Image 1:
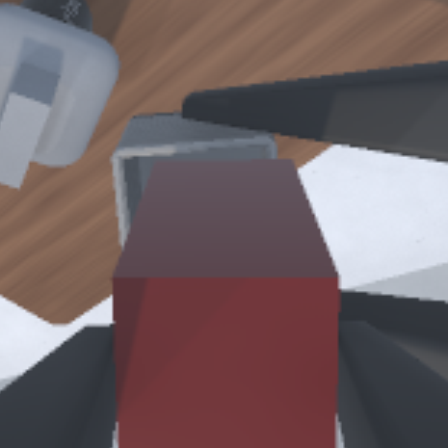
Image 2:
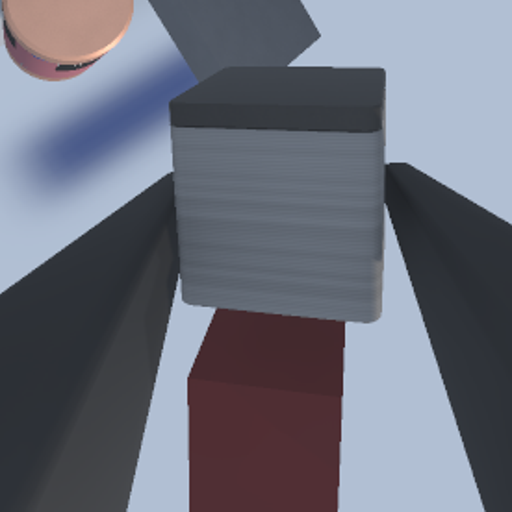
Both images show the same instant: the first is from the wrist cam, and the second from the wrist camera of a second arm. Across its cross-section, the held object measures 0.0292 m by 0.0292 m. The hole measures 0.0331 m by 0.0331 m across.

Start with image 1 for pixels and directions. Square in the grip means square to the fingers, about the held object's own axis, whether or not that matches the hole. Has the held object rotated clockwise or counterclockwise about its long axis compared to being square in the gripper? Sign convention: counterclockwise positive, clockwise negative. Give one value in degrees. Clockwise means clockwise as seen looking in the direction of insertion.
-1

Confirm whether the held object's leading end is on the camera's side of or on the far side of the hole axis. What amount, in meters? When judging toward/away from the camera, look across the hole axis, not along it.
camera's side, 0.0038 m

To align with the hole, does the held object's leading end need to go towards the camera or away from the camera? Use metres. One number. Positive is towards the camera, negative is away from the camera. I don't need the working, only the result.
-0.0038

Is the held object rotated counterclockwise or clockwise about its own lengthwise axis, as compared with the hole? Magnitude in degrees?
clockwise, 4°

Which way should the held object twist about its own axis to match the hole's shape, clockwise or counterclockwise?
counterclockwise

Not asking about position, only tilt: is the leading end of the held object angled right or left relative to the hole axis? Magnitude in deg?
0°

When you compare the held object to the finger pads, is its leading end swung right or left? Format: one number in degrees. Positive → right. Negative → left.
0

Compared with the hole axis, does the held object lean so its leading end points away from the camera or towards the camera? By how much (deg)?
away, 3°

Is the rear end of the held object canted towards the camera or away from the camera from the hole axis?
towards
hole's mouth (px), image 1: [199, 222]
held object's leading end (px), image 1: [224, 226]
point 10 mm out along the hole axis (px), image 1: [198, 236]
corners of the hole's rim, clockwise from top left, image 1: [121, 158], [266, 148], [274, 283], [135, 292]
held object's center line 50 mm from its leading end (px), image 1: [225, 310]
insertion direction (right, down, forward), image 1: [0.04, -0.25, 0.97]
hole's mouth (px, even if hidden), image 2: [293, 262]
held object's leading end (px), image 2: [274, 337]
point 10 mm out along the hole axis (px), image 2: [294, 304]
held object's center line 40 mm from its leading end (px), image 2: [272, 496]
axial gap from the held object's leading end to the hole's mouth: 0.0141 m
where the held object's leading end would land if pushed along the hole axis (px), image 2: [272, 275]
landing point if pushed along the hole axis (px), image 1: [223, 206]

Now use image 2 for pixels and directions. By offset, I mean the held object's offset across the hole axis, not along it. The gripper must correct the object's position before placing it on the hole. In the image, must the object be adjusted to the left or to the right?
To the right

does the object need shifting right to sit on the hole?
yes
